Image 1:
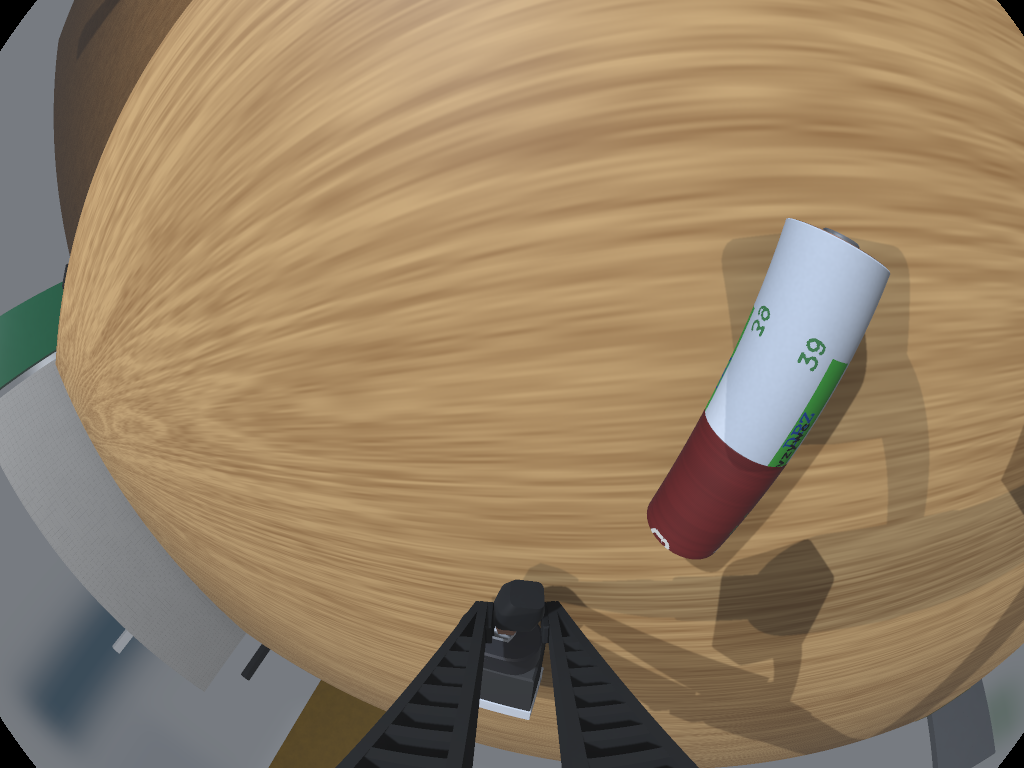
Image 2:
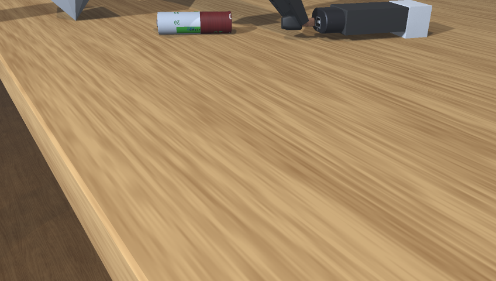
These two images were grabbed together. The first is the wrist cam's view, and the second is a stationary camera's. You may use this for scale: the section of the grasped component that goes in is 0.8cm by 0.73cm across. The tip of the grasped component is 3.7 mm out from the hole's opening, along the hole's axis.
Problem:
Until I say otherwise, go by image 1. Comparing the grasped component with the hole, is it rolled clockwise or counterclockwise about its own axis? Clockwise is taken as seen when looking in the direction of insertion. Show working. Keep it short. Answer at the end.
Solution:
Across its tip, its midline runs from (495, 625) to (516, 627)
Matched to the hole, that would run from (495, 622) to (515, 629)
So it's rolled about 16° counterclockwise
Final answer: Counterclockwise

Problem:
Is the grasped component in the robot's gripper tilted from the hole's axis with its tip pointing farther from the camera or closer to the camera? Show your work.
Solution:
Tip at (505, 626)
20 mm back along its center line: (519, 605)
If it were straight, that would be at (504, 602)
The difference has a component of 3.6 px closer to the camera
At about 2.57 px/mm, that's 3.6 / 2.57 = 1.4 mm
Its rear end leans asin(1.4 / 20) = 4° that way, so its tip points farther from the camera
Final answer: Farther

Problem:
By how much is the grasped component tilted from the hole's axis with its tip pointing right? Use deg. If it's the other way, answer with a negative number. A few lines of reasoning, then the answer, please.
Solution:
Tip at (505, 626)
20 mm back along its center line: (519, 605)
If it were straight, that would be at (504, 602)
The difference has a component of 14.9 px right
At about 3.06 px/mm, that's 14.9 / 3.06 = 4.9 mm
Its rear end leans asin(4.9 / 20) = 14° that way, so its tip points left
Final answer: -14
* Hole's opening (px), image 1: (502, 629)
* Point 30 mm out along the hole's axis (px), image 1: (500, 592)
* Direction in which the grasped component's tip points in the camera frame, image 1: [-0.25, 0.82, 0.52]
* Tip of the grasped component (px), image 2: (313, 22)
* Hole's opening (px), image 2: (318, 22)
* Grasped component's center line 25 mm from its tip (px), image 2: (286, 22)
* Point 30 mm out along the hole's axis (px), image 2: (287, 23)
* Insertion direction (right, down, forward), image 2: [0.96, -0.12, 0.27]
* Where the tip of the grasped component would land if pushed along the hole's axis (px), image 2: (317, 22)
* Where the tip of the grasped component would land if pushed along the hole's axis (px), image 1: (506, 630)

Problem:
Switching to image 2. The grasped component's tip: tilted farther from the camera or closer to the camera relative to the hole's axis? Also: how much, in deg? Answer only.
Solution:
Closer, 14 deg
